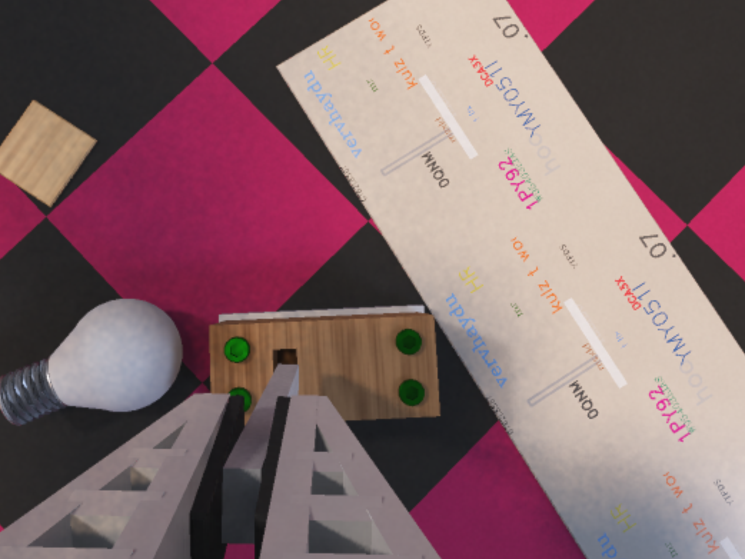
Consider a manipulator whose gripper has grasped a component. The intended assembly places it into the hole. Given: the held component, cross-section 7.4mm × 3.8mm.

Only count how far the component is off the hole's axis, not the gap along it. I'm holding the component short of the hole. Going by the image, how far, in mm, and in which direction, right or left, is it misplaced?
1.0 mm, right
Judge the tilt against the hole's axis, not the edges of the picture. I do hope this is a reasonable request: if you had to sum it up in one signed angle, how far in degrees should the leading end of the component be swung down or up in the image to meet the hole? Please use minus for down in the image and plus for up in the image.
-4°
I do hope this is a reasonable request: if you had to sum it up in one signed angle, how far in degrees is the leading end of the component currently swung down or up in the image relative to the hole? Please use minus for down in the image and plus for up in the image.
+4°
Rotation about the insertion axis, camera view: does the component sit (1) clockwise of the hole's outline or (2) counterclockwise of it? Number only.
1
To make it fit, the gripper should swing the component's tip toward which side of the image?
Left
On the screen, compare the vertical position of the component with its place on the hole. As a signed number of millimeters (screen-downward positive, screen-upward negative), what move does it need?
-1.4 mm
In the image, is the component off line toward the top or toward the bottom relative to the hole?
Toward the bottom
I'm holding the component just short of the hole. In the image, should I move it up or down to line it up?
up
